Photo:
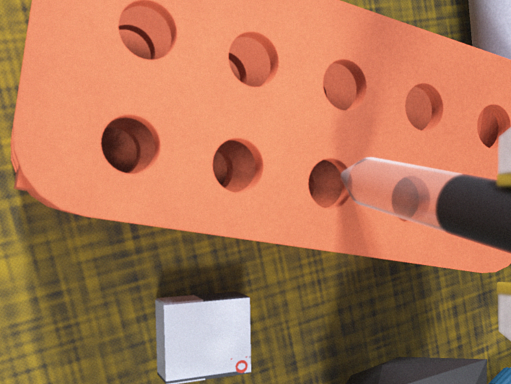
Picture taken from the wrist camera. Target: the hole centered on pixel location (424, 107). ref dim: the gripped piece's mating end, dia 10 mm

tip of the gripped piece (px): (345, 176)
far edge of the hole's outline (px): (443, 104)
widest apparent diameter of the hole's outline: 48 px
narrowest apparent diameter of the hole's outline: 38 px
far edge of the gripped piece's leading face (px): (350, 175)
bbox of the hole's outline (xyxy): [405, 83, 443, 131]
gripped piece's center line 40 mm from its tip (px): (478, 209)
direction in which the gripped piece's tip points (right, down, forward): [-0.42, -0.22, 0.88]
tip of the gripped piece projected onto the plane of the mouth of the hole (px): (342, 176)
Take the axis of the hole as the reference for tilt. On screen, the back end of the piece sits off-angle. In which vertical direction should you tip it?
Up
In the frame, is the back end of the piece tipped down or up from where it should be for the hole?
down
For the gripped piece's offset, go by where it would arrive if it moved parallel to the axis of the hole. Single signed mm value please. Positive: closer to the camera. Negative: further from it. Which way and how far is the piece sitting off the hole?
24.2
